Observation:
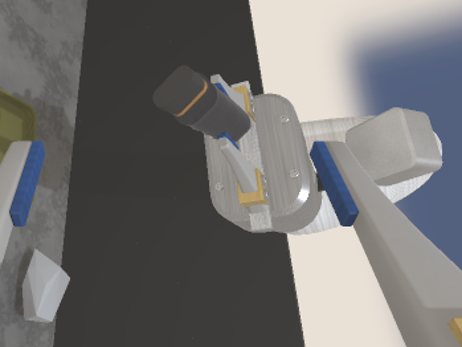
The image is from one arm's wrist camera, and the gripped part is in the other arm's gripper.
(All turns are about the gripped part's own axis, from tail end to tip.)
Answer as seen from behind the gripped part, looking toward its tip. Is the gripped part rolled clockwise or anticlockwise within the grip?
clockwise

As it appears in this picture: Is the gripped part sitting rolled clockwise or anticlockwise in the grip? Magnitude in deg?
anticlockwise, 32°

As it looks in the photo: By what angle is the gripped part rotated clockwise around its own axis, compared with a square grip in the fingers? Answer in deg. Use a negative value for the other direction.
-32
